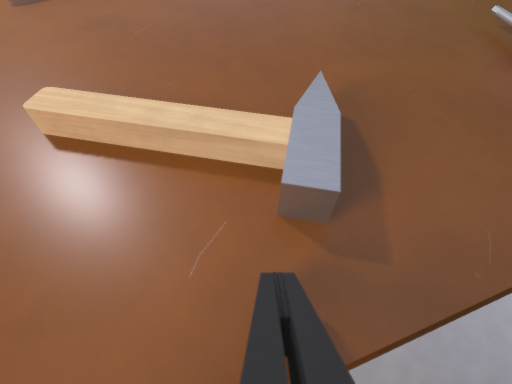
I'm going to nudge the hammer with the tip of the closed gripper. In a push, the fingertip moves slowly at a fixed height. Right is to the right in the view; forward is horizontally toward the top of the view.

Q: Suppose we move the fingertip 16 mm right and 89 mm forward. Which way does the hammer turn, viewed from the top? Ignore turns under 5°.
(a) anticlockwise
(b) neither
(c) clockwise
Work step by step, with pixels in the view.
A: The push goes from (276, 288) to (296, 139).
In the view, it goes mostly up.
The center of mass is at (295, 144).
The push's line passes through the center of mass.
Pushing up, through the center of mass, slides it with almost no turn.
Answer: b
